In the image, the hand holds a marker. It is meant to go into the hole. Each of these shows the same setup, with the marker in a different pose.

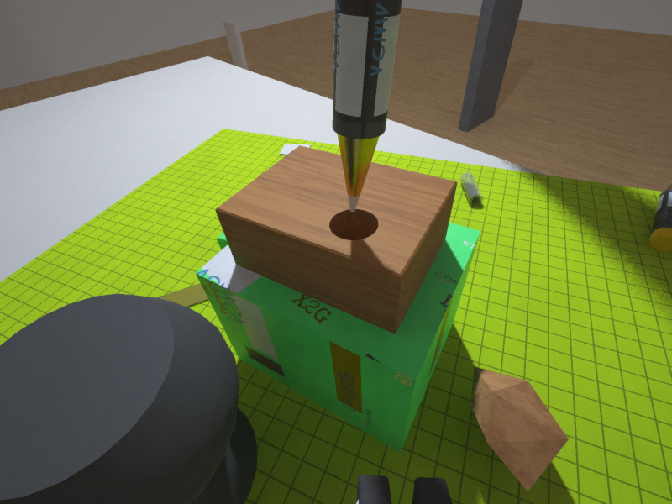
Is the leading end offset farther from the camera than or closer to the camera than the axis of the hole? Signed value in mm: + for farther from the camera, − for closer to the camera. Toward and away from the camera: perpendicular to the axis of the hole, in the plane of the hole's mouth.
0
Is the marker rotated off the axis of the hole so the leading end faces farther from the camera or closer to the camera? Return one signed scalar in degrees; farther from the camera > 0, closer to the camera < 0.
-1
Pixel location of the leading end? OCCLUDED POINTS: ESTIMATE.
(352, 210)

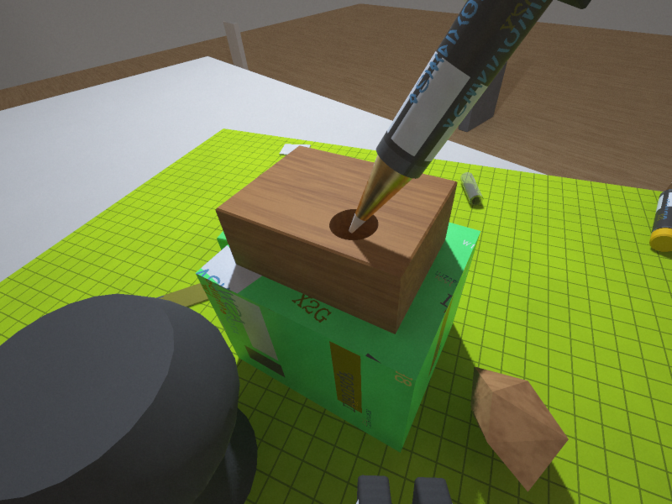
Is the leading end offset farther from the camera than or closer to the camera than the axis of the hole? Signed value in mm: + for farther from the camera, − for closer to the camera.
-6
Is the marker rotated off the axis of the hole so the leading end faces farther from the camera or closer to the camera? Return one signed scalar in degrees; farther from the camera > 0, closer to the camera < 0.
-2
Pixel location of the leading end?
(350, 231)

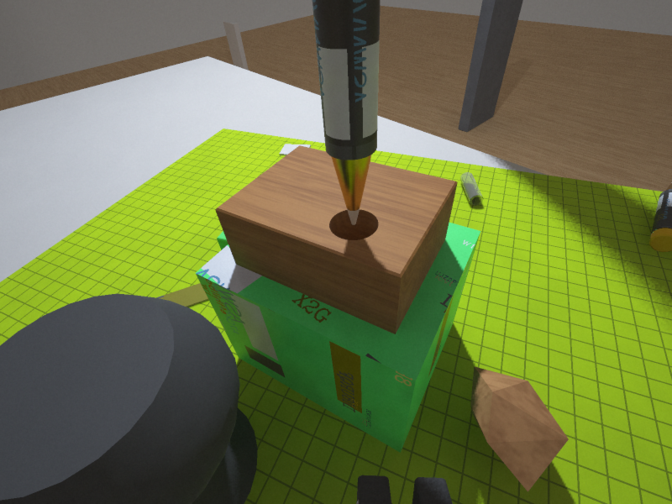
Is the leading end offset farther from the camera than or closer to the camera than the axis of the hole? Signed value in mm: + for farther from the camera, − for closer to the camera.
0
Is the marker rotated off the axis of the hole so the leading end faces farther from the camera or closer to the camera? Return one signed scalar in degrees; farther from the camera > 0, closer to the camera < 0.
0
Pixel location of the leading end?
(353, 223)

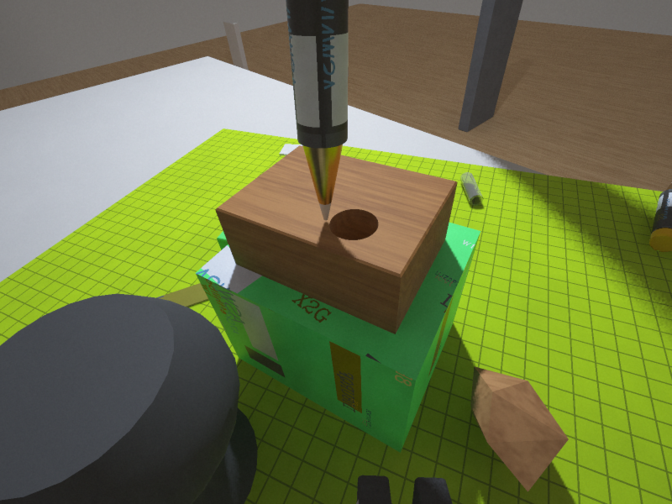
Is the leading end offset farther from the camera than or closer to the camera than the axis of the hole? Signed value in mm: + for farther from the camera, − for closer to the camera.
2
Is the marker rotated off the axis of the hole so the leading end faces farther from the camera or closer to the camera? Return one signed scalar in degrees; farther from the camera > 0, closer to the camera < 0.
-6
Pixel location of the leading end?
(325, 219)

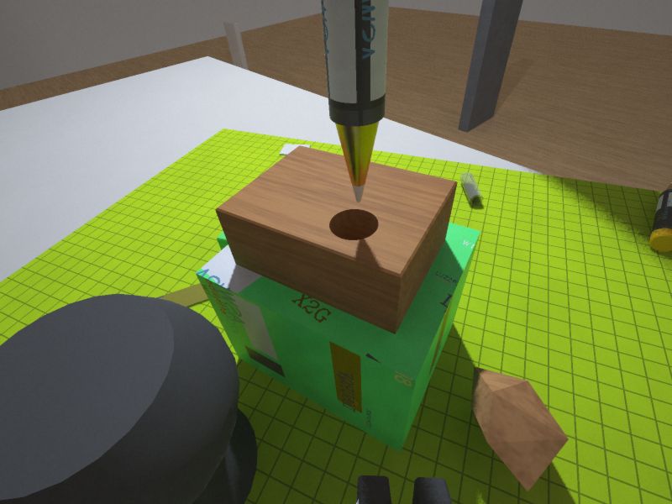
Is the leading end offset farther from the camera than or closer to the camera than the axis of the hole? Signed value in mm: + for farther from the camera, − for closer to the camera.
0
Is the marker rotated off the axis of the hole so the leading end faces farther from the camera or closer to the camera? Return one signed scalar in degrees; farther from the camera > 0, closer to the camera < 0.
0
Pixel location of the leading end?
(358, 201)

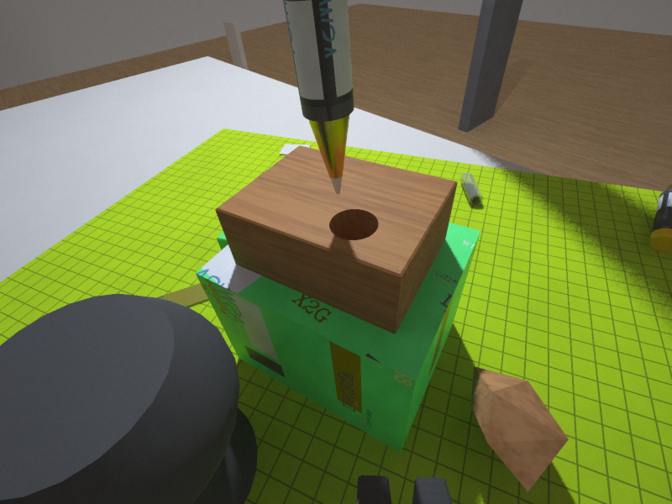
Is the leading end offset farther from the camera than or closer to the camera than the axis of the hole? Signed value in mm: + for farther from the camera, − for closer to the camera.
7
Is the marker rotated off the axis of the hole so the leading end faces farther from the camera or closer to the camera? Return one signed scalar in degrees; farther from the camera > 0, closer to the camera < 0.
0
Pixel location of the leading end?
(338, 192)

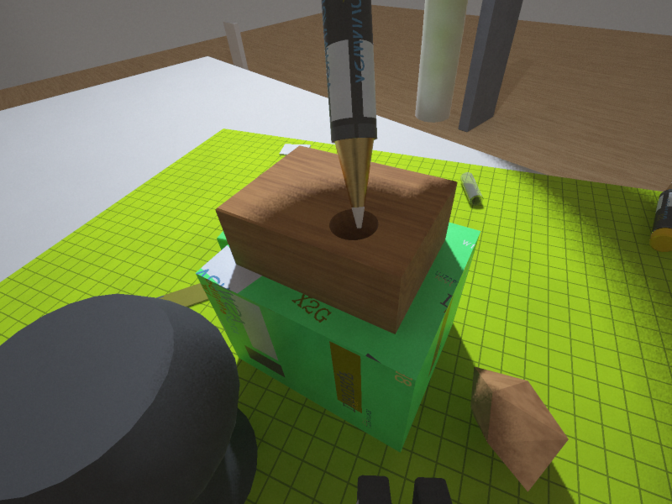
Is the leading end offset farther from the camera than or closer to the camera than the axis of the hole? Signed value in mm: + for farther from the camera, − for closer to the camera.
-3
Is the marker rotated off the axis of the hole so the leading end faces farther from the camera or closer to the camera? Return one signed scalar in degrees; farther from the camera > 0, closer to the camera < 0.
-32
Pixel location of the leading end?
(359, 227)

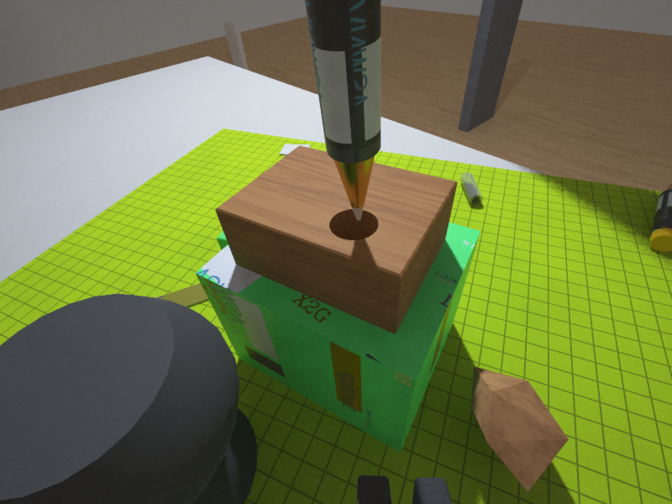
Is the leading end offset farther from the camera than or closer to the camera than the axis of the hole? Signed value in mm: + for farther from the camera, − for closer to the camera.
-2
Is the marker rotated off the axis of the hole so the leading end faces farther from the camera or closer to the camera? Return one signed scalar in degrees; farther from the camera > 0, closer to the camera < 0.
8
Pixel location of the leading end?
(358, 218)
